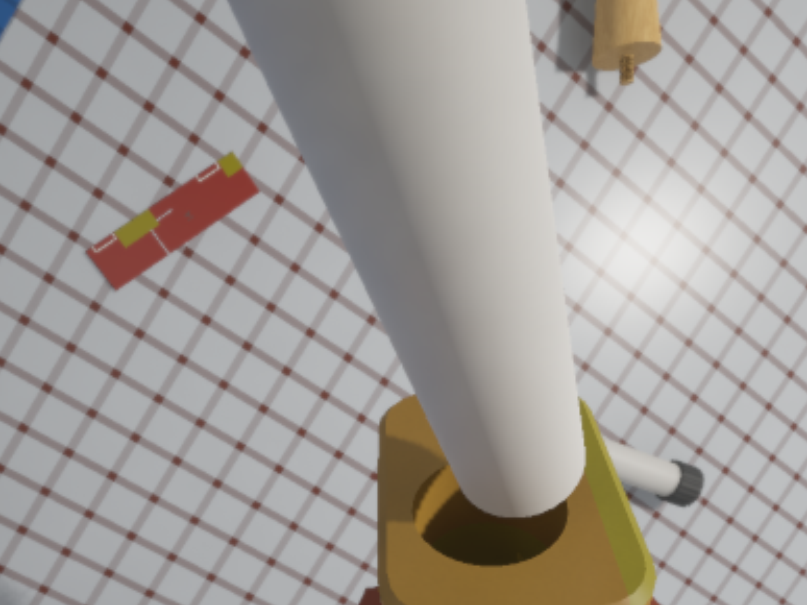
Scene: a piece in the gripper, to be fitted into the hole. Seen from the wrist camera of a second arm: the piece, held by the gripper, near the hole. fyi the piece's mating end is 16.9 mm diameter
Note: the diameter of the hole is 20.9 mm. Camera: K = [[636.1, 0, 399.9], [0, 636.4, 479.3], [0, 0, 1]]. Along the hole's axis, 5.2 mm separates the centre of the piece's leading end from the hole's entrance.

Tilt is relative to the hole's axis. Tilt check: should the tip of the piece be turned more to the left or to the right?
left

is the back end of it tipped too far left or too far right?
left

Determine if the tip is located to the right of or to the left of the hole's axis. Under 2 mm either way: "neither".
Right

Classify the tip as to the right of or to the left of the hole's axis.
Right

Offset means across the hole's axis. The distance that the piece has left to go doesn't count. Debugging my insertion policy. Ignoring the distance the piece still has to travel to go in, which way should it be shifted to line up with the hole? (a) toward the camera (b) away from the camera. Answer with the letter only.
a

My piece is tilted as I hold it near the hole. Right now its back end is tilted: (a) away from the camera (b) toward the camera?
b
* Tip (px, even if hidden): (519, 463)
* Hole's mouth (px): (488, 506)
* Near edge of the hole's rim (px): (485, 566)
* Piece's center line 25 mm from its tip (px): (481, 336)
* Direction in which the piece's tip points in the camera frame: [0.31, 0.49, 0.82]
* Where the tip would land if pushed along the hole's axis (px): (518, 492)
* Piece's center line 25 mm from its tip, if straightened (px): (529, 286)
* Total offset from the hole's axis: 5 mm
